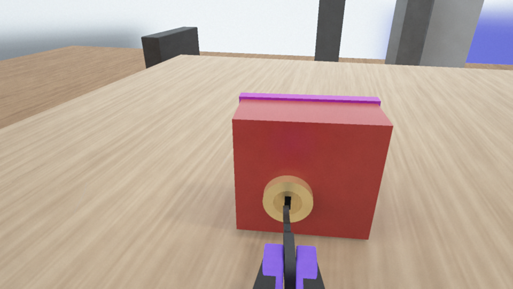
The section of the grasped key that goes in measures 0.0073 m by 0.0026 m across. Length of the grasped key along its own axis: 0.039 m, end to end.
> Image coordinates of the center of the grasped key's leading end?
[285, 207]
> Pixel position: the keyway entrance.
[287, 203]
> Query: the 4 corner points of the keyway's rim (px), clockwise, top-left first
[284, 195], [291, 196], [290, 209], [284, 209]
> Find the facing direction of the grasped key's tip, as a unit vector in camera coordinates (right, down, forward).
[0.05, -0.45, 0.89]
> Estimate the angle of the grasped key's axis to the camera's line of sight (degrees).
39°
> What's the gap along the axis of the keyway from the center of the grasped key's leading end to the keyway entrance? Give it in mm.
4 mm
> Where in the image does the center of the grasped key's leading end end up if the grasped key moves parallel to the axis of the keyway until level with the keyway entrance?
[285, 202]
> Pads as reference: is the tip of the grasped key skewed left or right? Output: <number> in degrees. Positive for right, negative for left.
-4
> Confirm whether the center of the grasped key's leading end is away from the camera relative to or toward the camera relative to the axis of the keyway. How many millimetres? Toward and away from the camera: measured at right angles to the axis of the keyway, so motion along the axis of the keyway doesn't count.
0 mm
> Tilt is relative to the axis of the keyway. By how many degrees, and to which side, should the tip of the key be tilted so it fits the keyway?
4° to the right
